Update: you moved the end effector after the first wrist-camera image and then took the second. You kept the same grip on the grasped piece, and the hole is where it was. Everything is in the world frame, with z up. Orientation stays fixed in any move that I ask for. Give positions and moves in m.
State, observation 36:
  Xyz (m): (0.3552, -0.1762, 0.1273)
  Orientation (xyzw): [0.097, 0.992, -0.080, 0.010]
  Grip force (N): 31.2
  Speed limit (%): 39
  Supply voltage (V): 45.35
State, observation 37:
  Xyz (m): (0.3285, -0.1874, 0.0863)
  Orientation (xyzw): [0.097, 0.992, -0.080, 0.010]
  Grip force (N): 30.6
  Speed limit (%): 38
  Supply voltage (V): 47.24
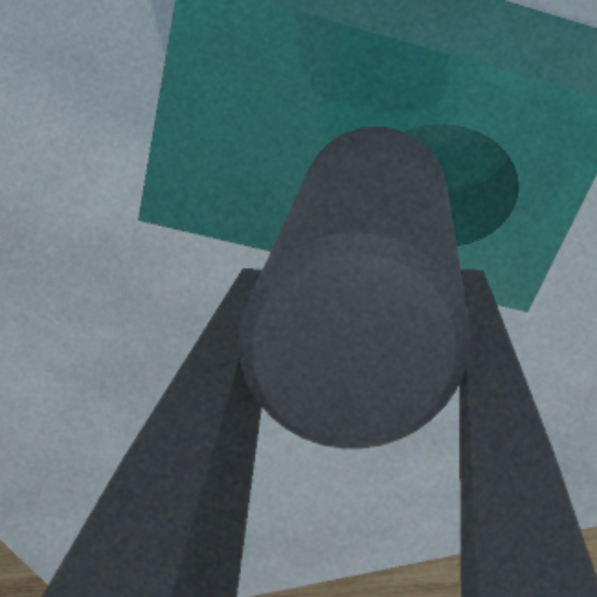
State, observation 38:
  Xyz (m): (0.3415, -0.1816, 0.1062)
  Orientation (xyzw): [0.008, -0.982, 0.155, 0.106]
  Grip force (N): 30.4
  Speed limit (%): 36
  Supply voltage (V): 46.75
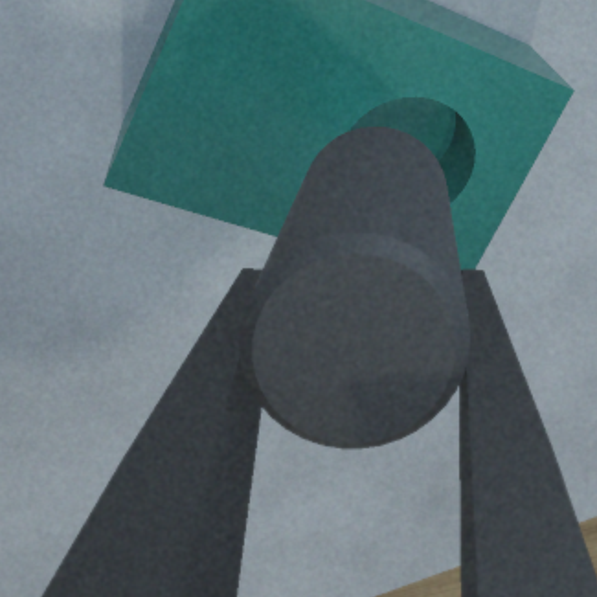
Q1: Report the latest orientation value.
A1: [0.008, -0.982, 0.155, 0.106]

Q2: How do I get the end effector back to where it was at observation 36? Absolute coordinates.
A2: (0.3552, -0.1762, 0.1273)
